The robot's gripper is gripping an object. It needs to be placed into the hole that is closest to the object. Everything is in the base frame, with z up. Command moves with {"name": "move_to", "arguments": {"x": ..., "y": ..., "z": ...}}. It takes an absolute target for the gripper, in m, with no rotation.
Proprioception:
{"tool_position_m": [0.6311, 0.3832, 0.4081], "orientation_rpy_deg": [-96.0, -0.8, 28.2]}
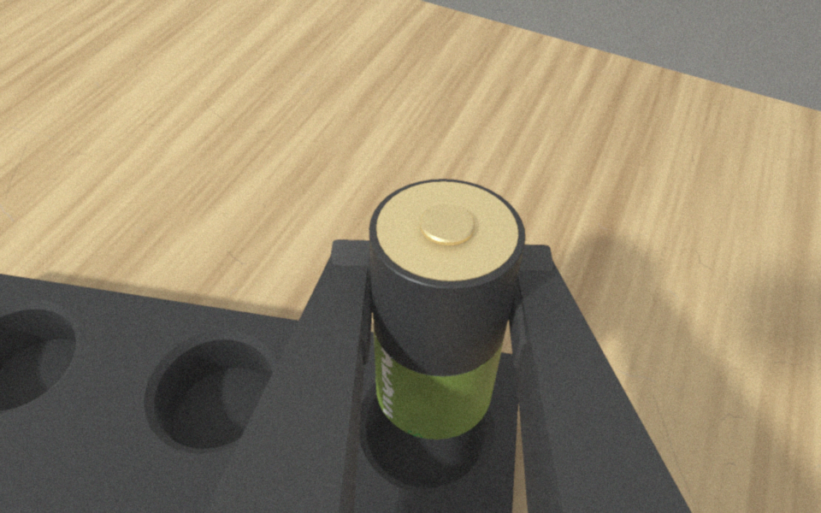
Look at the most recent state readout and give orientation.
[-96.0, -0.8, 28.2]
